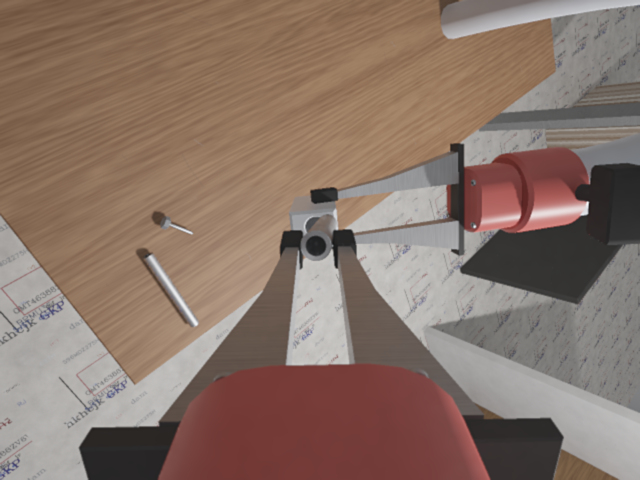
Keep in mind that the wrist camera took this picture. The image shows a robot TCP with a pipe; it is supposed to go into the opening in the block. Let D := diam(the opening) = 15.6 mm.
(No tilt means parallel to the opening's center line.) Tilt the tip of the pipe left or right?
Left

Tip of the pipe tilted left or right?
Right

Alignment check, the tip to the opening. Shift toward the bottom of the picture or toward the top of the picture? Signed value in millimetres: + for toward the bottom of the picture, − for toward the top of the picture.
+4.2

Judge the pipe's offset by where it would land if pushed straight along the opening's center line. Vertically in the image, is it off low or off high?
High

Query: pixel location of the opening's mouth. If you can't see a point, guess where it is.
[315, 227]

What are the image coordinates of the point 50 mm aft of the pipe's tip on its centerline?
[323, 230]

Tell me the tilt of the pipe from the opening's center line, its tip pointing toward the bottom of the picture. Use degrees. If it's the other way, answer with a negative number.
+9

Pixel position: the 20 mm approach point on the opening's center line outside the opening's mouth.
[315, 234]

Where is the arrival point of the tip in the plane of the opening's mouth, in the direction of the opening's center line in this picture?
[327, 221]

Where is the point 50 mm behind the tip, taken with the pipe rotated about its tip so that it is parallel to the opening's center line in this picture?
[327, 243]

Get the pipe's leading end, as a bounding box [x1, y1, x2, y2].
[318, 214, 336, 232]

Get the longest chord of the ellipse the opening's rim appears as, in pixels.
22 px

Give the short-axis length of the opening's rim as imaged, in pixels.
21 px

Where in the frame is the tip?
[327, 223]

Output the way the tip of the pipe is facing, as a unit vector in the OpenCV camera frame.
[0.06, -0.12, 0.99]
